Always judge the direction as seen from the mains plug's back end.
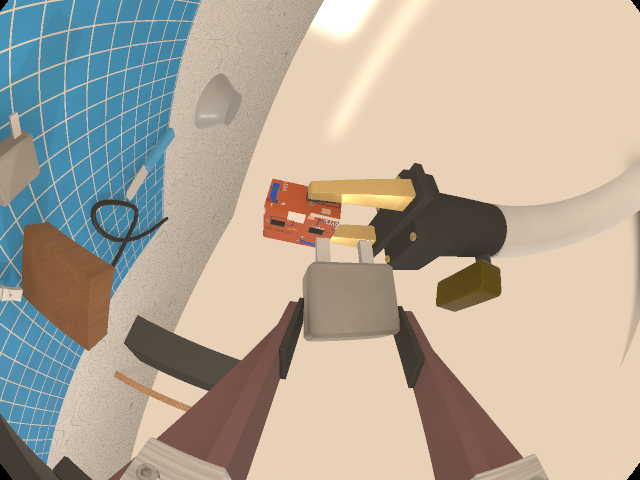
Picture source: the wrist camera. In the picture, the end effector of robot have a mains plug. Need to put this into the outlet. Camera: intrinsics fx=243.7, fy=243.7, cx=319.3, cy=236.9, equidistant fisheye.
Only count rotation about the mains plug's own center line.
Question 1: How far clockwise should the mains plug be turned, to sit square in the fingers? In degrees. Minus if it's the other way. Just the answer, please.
-13
